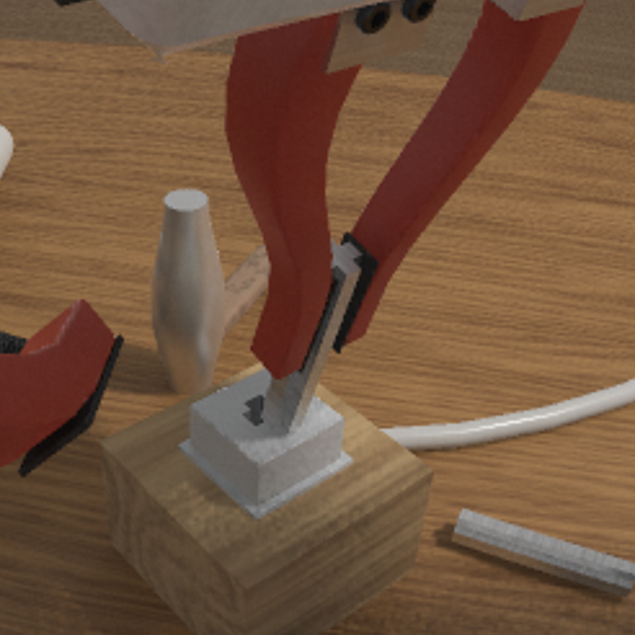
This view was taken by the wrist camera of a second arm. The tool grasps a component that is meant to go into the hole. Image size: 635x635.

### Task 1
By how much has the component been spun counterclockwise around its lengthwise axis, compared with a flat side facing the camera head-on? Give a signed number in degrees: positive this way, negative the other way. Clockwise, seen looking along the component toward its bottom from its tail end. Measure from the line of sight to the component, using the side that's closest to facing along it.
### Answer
-36

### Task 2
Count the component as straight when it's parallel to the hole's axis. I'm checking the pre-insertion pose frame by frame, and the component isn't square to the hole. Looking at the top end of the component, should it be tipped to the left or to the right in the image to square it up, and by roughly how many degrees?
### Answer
To the left, about 10°

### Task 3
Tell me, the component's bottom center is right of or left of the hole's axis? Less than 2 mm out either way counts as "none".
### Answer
right

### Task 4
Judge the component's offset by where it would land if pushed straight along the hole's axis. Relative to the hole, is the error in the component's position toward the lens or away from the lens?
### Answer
Toward the lens

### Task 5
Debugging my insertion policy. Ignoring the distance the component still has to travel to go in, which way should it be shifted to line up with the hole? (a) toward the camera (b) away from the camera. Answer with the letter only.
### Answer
b

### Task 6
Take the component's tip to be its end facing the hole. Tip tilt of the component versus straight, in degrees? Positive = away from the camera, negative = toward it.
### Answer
+11°
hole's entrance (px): (266, 410)
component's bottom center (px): (281, 415)
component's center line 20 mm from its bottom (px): (303, 355)
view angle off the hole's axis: 49 degrees
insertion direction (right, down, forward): [-0.01, 0.82, 0.57]
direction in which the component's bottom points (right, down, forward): [-0.18, 0.67, 0.72]
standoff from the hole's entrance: 2.6 mm
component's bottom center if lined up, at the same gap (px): (267, 401)
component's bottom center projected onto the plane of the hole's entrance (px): (281, 424)
